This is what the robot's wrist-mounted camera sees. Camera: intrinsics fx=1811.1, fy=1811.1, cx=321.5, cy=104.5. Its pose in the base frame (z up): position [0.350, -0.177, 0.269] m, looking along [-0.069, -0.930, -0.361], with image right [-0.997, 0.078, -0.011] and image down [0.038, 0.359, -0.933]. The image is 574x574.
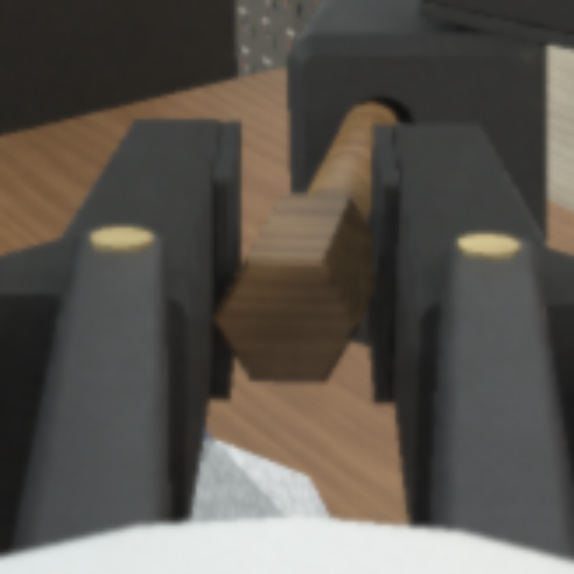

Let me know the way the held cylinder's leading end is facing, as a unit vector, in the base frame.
[-0.21, -0.97, -0.13]
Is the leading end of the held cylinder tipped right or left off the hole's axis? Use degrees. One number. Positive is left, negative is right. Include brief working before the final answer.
Leading end at (371, 130)
50 mm back along its center line: (314, 257)
If it were straight, that would be at (322, 258)
The difference has a component of 8.0 px left
At about 10.22 px/mm, that's 8.0 / 10.22 = 0.8 mm
Its rear end leans asin(0.8 / 50) = 1° that way, so its leading end points right
Answer: -1
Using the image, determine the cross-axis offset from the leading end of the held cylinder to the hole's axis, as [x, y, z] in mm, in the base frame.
[-1.2, 0.2, 0.1]
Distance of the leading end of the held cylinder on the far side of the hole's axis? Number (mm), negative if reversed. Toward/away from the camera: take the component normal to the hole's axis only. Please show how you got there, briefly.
Leading end at (371, 130), hole at (381, 128)
Gap along the axis ≈ 0.2 mm
Pushed straight in, it lands at (371, 129)
Its miss has a component of 4.1 px away from the camera
Scale that way ≈ 7.73 px/mm
Offset = 4.1 / 7.73 = 0.5 mm
Answer: 0.5
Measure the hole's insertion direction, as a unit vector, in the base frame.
[-0.20, -0.97, -0.13]
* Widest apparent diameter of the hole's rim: 65 px
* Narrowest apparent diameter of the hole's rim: 62 px
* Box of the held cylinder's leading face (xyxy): [343, 103, 399, 156]
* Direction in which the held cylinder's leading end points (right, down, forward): [0.14, -0.24, 0.96]
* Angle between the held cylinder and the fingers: 8 degrees
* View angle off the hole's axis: 16 degrees
